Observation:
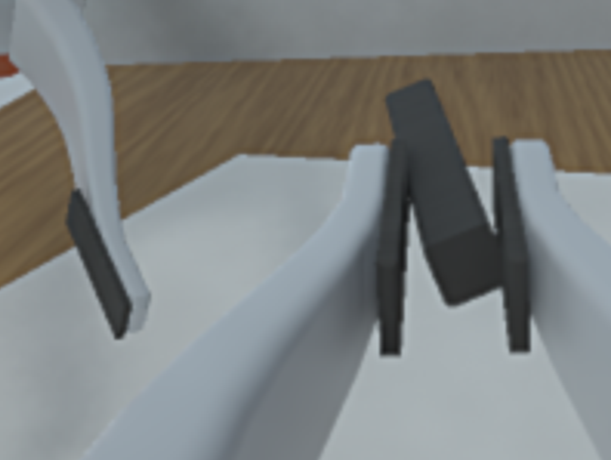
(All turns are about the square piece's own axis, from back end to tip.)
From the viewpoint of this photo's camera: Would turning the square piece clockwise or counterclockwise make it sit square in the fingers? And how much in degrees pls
Clockwise, 20°

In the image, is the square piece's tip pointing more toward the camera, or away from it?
Away

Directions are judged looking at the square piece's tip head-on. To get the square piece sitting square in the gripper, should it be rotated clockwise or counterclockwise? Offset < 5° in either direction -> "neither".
Counterclockwise
